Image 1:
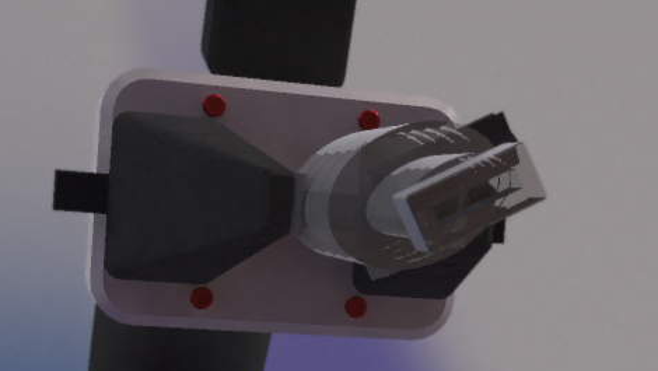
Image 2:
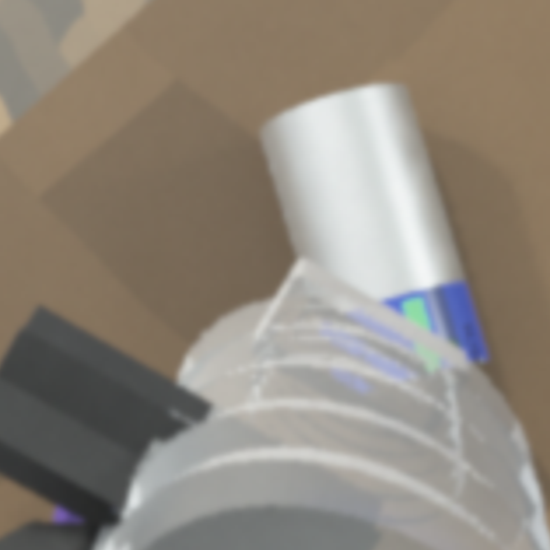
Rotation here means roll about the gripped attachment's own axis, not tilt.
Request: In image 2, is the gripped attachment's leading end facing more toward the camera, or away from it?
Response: Away
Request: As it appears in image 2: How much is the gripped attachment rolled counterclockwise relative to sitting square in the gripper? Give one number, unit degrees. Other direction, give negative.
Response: -29
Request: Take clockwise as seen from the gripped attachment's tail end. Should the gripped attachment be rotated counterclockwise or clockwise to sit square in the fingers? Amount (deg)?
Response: Counterclockwise, 29°
